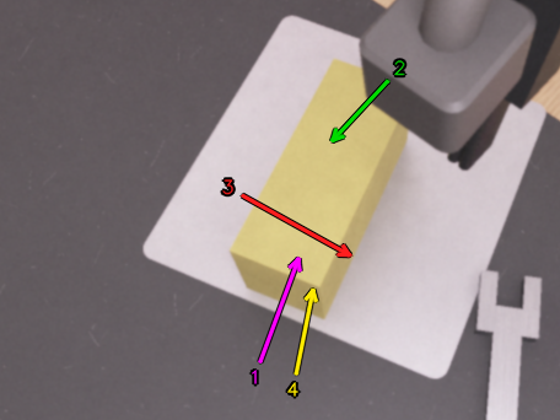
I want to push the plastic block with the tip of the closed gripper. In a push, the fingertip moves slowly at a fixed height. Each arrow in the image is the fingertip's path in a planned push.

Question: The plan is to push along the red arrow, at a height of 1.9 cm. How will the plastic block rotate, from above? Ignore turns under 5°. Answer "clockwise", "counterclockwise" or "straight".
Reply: counterclockwise
